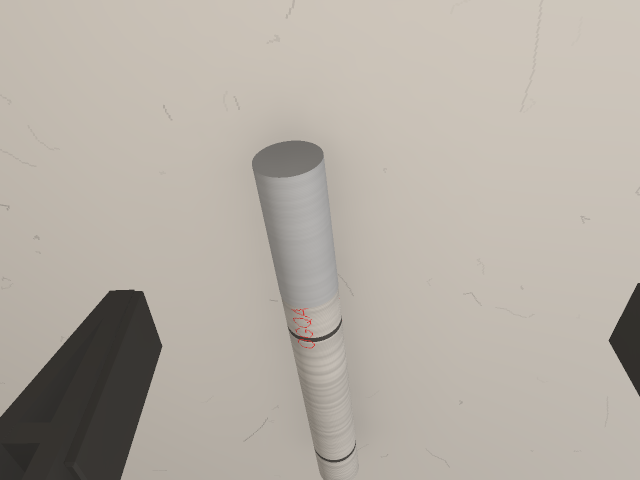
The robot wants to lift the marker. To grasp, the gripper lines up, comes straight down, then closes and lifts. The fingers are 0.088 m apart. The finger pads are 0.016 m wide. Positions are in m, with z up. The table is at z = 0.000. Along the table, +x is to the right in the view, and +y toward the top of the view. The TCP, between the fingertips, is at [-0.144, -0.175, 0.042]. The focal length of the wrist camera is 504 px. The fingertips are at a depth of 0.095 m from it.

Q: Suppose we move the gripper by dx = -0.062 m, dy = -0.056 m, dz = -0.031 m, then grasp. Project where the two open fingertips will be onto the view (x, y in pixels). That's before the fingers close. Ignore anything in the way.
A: [17, 363] and [302, 360]

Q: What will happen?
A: A finger hits the marker on the way in.

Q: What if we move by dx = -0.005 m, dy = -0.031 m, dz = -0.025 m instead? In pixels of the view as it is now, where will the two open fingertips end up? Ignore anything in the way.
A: [181, 327] and [512, 322]

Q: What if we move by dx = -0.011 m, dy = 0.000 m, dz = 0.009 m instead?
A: [79, 358] and [583, 351]
